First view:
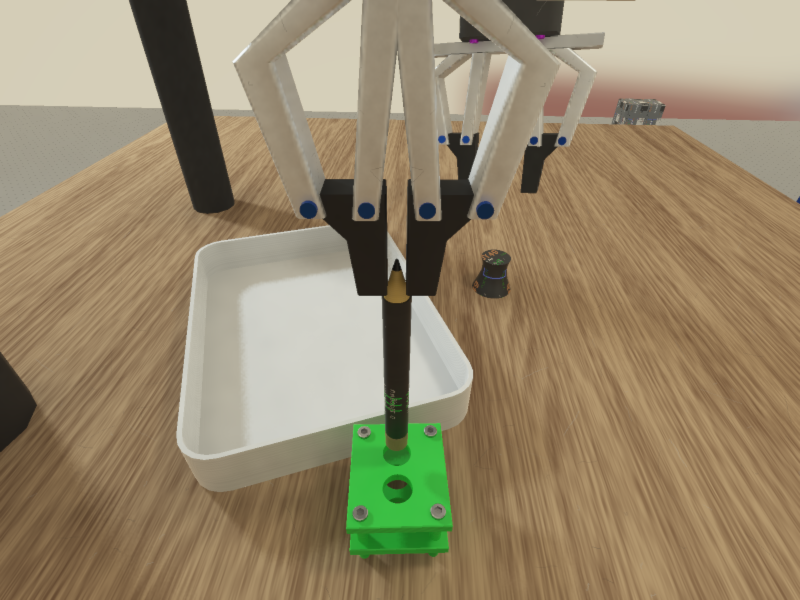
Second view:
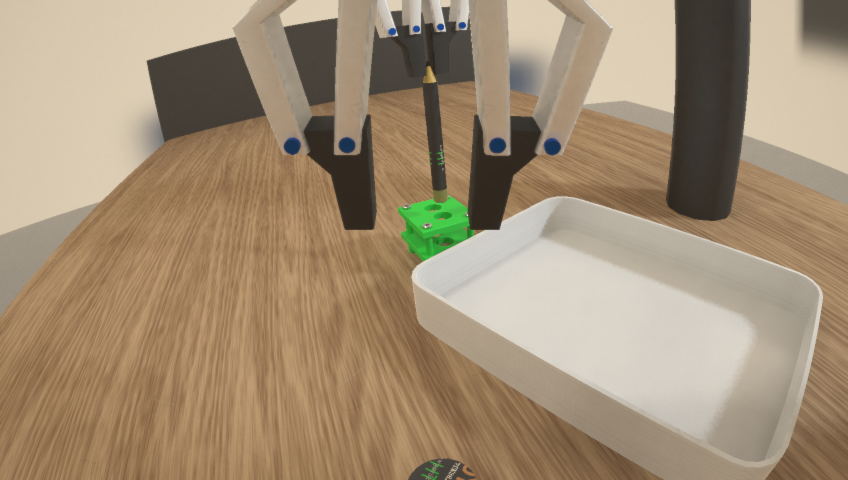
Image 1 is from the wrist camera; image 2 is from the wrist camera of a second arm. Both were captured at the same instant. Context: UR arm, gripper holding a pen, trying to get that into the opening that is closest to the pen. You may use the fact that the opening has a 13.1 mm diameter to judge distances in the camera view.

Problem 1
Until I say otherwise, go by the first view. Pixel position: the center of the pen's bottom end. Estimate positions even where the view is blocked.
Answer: (396, 442)
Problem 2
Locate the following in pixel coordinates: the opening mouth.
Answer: (396, 452)
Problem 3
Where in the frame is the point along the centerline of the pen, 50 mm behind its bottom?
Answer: (396, 363)
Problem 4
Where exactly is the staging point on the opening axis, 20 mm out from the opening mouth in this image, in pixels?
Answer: (397, 426)
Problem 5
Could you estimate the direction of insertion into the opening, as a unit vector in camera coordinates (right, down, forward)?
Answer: [-0.01, 0.79, 0.61]
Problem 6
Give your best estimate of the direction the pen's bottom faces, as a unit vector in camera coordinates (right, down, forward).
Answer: [-0.01, 0.79, 0.61]
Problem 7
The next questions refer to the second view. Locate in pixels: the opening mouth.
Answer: (442, 215)
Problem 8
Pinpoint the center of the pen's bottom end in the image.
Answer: (440, 200)
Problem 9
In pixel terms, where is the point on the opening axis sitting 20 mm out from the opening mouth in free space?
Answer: (440, 189)
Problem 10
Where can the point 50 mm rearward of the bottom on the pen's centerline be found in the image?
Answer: (434, 130)
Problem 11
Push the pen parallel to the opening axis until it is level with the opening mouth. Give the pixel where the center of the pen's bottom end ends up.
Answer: (442, 214)
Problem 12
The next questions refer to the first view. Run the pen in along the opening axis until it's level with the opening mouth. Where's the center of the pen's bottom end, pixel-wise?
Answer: (396, 455)
